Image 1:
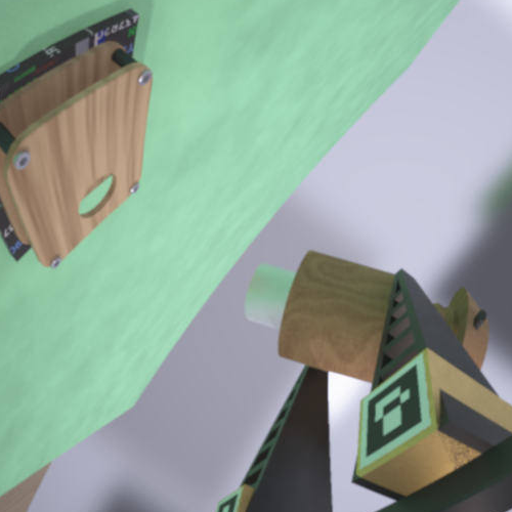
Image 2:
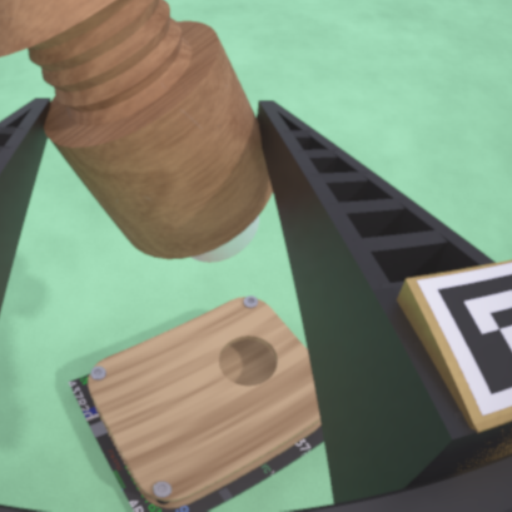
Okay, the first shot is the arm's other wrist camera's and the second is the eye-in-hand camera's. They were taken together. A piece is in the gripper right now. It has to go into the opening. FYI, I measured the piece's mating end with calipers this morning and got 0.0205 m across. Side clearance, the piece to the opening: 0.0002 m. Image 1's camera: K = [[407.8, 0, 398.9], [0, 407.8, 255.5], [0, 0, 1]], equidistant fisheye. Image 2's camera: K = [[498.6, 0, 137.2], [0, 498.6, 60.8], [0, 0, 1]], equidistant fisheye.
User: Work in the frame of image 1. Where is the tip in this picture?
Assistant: (255, 290)
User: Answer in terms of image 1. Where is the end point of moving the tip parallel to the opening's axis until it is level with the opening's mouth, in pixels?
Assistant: (109, 166)
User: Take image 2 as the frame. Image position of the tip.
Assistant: (220, 229)
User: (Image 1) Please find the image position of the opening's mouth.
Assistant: (98, 196)
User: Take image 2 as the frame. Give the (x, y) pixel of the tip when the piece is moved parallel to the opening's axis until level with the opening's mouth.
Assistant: (208, 362)
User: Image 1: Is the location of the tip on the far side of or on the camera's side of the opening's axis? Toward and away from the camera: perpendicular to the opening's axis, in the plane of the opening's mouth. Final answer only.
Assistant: camera's side
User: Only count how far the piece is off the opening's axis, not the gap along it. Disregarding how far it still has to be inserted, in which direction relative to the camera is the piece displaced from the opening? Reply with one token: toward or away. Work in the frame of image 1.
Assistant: toward
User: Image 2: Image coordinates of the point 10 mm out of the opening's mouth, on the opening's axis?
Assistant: (251, 347)
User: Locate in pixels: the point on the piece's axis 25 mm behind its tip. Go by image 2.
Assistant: (177, 159)
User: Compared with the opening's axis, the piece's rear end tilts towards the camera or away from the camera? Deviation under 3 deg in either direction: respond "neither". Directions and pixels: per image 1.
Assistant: towards
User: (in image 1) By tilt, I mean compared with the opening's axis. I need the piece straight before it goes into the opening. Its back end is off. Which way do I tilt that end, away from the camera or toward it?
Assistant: Away from the camera.
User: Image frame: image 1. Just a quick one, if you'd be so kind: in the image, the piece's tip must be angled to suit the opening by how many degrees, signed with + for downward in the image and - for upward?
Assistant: -18.8°
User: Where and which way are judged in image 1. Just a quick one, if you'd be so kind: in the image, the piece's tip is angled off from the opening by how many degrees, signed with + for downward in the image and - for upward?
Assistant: +18.8°
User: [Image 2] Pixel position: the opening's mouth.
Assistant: (248, 360)
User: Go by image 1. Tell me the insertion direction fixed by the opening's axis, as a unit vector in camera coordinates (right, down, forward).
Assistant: [-0.77, -0.61, -0.20]
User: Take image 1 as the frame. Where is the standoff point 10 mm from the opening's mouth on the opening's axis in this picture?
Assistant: (114, 211)
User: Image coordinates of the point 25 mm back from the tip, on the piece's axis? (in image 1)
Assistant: (324, 312)
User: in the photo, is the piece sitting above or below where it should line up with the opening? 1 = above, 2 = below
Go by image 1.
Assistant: 1
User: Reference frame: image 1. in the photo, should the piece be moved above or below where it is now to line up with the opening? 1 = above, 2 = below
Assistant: 2
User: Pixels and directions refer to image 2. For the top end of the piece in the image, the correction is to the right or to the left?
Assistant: right
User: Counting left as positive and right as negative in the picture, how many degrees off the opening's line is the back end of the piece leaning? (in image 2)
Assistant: 23.4°
